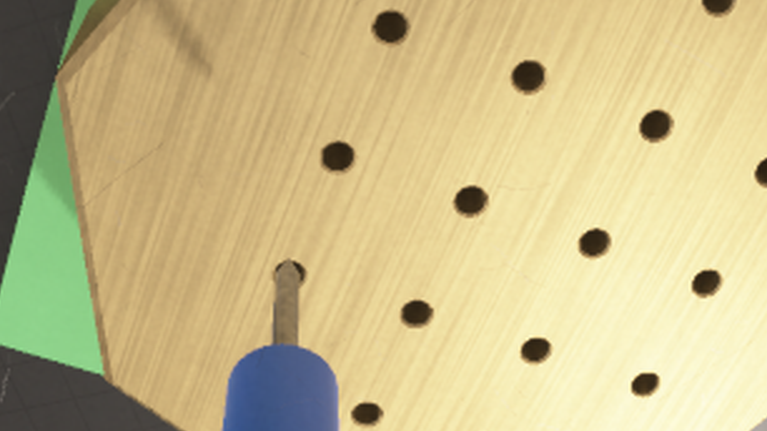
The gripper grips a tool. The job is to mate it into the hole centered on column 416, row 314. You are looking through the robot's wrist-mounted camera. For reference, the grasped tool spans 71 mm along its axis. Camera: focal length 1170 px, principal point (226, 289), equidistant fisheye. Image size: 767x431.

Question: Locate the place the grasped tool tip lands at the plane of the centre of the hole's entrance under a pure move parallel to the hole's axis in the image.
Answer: (288, 189)

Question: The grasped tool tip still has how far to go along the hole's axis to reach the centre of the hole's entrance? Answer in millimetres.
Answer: 16.7 mm

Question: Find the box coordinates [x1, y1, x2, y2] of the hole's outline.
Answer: [402, 302, 431, 326]

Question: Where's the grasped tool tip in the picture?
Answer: (288, 260)

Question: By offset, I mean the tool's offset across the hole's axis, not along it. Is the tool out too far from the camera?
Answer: No

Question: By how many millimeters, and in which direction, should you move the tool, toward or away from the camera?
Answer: 19.6 mm away from the camera

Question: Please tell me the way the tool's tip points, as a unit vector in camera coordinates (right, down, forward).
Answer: [0.07, -0.49, 0.87]

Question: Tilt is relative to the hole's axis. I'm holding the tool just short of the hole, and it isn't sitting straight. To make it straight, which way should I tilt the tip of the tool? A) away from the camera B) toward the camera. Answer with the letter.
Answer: B

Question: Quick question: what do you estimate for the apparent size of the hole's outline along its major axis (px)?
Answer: 29 px

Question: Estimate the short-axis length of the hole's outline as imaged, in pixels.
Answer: 24 px

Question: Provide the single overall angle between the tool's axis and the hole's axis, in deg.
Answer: 3 degrees
